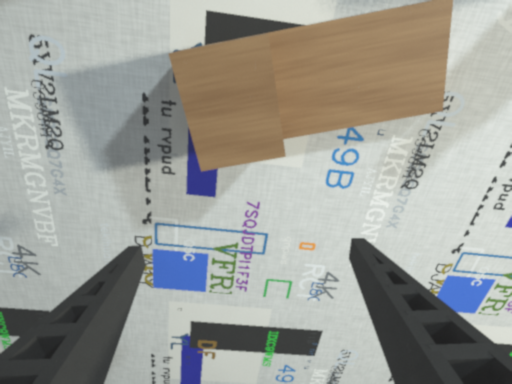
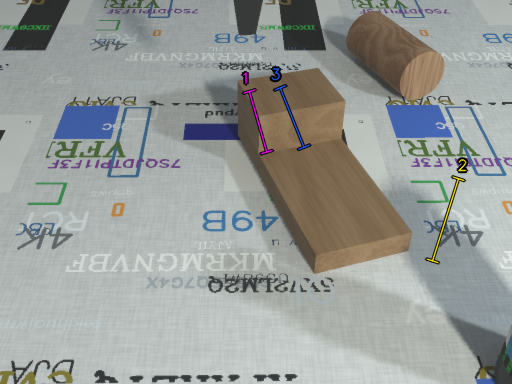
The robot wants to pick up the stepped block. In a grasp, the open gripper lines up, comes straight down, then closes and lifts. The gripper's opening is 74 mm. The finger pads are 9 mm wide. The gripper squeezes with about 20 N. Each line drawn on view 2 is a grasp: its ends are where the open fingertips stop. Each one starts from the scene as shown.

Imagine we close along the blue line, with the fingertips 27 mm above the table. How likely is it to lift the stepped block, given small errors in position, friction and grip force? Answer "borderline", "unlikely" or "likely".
likely

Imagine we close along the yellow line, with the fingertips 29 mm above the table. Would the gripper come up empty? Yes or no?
Yes
